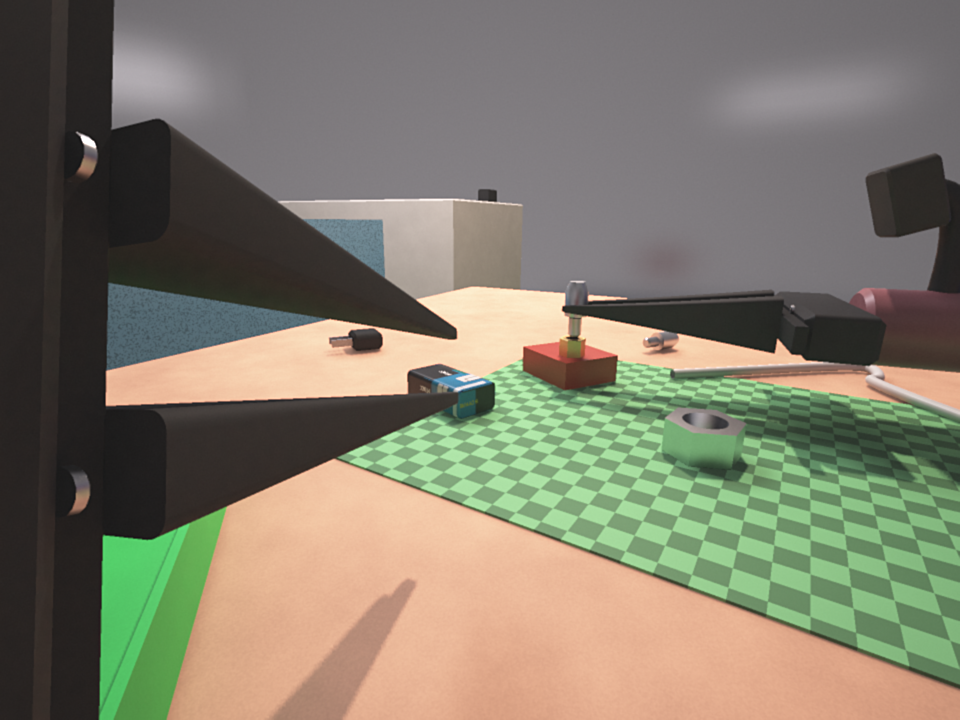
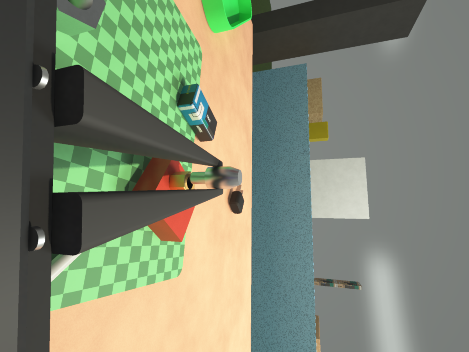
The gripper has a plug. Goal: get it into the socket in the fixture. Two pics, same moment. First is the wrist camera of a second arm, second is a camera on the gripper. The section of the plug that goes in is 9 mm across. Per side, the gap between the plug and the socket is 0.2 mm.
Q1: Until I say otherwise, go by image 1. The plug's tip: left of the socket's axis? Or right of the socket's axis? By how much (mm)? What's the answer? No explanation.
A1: 1 mm right
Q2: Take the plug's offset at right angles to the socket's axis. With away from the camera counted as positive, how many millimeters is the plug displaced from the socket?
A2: -4 mm
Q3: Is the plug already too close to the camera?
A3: Yes
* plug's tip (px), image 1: (574, 336)
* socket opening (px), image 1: (572, 338)
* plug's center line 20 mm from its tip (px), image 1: (576, 306)
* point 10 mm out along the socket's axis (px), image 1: (573, 323)
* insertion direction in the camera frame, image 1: [-0.01, 0.96, 0.27]
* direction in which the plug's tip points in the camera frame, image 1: [-0.01, 0.97, 0.25]
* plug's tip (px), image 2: (191, 178)
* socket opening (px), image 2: (189, 183)
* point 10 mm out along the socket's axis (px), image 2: (202, 182)
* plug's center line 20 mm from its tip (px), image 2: (217, 177)
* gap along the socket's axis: 2 mm
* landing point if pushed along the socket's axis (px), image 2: (188, 178)
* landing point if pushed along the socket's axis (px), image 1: (574, 339)
